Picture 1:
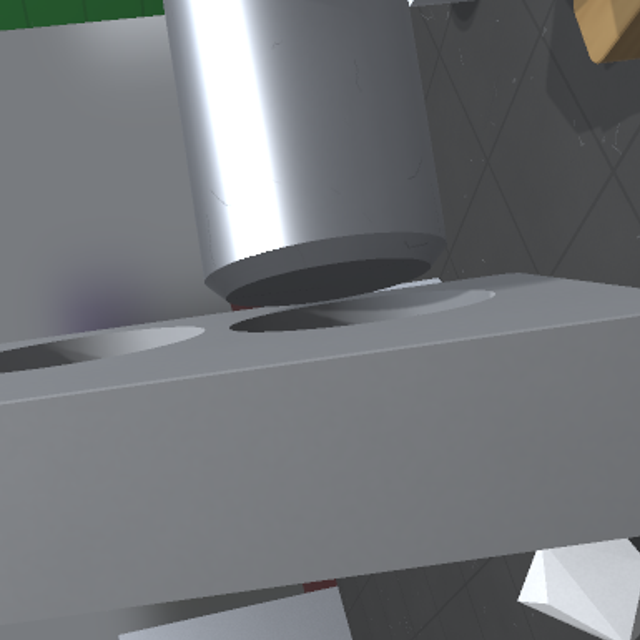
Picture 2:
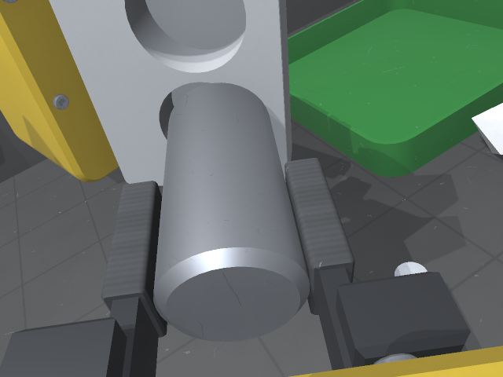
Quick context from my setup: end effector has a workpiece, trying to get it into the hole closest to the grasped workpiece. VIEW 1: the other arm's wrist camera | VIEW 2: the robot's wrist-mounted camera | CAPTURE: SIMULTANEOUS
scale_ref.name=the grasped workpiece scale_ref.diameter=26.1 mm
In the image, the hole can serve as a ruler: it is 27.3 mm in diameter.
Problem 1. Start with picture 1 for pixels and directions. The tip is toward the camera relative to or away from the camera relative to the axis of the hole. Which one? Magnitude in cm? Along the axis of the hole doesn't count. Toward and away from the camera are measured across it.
0.39 cm away
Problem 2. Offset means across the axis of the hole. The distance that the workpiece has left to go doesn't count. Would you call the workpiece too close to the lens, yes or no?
No
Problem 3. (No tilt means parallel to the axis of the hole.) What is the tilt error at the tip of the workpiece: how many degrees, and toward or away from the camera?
13° toward the camera
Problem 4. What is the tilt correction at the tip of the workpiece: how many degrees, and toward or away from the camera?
13° away from the camera
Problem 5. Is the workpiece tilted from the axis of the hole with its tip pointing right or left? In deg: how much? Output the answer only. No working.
2 degrees right
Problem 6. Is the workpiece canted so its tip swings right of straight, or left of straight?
Right
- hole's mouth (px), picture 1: [360, 309]
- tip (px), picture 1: [327, 284]
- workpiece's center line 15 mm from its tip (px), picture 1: [306, 148]
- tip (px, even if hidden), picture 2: [219, 124]
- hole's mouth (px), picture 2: [208, 127]
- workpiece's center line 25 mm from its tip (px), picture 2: [224, 188]
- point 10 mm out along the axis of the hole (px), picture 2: [200, 150]
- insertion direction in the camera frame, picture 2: [0.13, -0.70, 0.71]
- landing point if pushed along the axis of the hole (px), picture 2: [221, 118]
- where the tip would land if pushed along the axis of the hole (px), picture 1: [331, 309]
